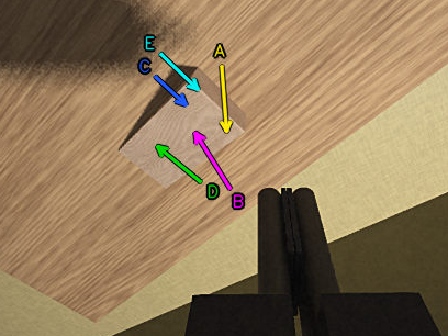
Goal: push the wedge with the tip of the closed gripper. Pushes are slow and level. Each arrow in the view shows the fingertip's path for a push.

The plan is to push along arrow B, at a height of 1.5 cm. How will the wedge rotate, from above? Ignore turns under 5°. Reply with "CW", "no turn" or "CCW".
no turn

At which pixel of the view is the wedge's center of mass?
[189, 126]

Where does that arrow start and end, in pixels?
From [230, 188] to [195, 133]
